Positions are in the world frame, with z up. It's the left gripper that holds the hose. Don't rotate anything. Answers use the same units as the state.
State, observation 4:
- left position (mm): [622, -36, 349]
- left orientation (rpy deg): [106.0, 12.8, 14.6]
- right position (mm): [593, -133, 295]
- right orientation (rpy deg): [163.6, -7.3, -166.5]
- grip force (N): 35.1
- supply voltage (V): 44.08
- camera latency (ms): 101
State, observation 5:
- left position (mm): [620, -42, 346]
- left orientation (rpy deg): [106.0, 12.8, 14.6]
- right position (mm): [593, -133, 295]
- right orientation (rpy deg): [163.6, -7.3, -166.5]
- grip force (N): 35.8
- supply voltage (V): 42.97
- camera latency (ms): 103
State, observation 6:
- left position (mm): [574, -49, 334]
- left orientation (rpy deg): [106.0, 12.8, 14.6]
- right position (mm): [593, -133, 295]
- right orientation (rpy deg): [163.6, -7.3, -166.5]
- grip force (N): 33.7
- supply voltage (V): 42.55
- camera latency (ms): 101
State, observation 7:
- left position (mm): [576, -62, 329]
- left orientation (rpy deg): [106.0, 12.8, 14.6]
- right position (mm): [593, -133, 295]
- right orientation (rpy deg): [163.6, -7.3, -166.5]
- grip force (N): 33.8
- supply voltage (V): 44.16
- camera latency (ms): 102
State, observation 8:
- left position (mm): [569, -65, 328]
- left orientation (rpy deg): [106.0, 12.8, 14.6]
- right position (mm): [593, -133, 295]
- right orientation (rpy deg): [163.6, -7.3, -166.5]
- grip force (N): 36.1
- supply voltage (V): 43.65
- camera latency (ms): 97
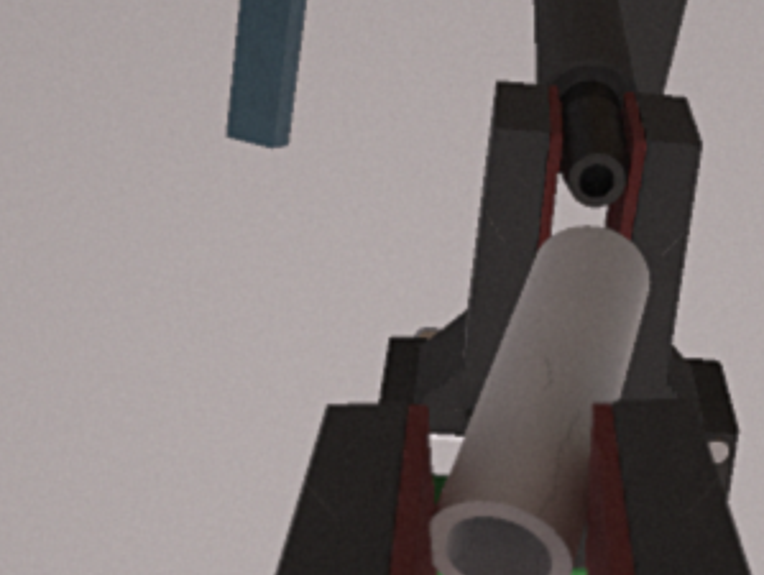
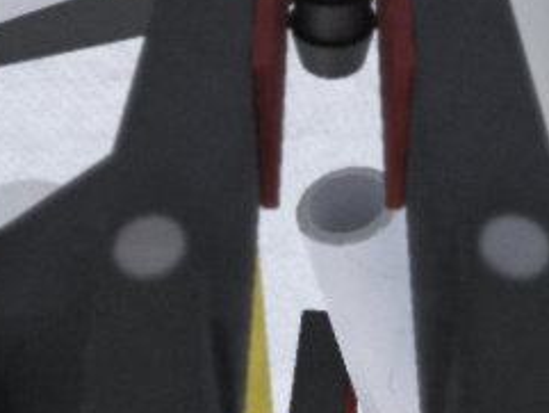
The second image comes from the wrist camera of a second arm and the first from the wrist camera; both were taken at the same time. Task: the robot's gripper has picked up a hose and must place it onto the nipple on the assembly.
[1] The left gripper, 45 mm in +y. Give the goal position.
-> [569, -20, 328]
